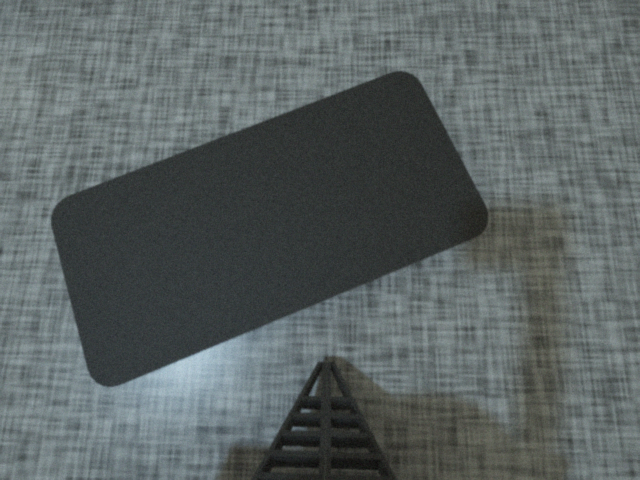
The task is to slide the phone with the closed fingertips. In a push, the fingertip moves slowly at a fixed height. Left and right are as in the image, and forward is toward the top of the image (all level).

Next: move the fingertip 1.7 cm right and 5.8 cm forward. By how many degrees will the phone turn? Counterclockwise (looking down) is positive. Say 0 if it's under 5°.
18

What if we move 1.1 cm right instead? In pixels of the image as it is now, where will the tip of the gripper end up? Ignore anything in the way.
(354, 365)

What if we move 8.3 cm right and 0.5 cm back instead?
(549, 380)

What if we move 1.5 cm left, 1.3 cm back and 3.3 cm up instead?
(272, 442)

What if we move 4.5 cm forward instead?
(326, 247)
